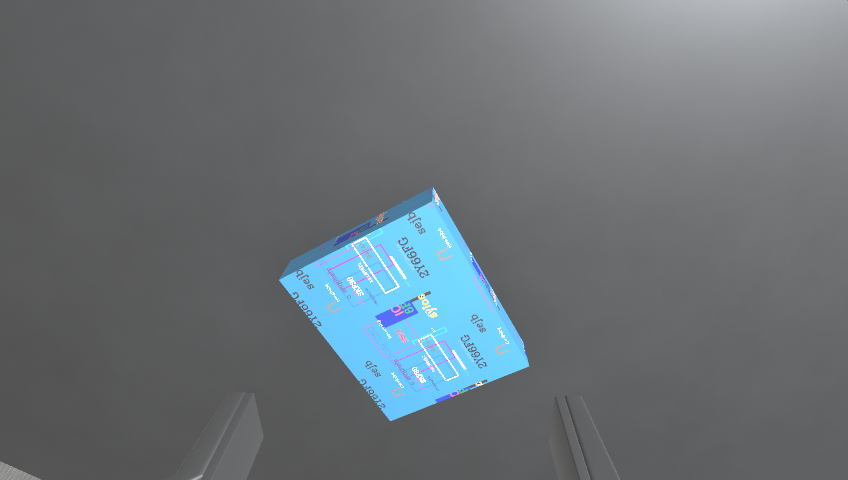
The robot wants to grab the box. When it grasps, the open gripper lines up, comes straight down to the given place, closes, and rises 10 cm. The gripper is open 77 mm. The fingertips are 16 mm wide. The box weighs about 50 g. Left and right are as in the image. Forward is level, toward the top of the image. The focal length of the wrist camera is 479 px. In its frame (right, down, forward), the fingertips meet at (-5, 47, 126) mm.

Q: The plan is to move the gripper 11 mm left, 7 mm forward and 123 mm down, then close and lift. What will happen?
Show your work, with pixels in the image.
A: Open fingertips: (321, 213) and (478, 213)
Their height above the table: 12 mm
Way in: clear.
The fingers overlap it by 8 mm from their tips.
They meet a corner or a slope.
That's too steep for friction to hold.
Answer: It slips out as the fingers close.
